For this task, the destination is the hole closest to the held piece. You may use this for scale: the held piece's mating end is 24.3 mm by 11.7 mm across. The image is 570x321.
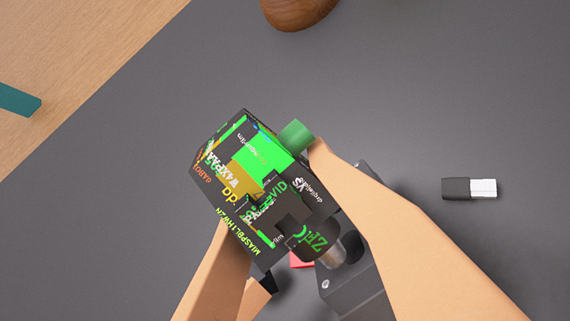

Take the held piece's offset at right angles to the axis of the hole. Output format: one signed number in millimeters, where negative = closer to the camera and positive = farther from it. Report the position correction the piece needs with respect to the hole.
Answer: 6.1
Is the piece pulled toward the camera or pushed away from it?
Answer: pulled
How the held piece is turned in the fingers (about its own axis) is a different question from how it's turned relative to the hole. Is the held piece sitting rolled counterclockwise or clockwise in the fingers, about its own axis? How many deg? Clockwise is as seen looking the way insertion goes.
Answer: Counterclockwise, 10.2 degrees
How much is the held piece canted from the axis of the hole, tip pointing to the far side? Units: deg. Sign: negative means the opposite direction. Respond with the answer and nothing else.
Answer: 0.0
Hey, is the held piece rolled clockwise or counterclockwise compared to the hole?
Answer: Counterclockwise
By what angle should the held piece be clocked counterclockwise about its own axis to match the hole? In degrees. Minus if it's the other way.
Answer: -9.0
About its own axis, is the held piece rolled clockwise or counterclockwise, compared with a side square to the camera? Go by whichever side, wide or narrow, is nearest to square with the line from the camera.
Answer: Clockwise
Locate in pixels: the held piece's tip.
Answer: (333, 252)
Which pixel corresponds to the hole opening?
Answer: (351, 246)
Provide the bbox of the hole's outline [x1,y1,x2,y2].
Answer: [339, 229, 364, 264]
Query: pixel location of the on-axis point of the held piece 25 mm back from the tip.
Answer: (298, 217)
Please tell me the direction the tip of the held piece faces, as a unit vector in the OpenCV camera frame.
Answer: [0.66, 0.71, 0.27]
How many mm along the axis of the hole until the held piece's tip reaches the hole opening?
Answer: 8.8 mm
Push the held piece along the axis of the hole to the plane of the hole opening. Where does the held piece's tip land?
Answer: (344, 264)
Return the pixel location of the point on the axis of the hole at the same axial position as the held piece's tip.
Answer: (340, 234)
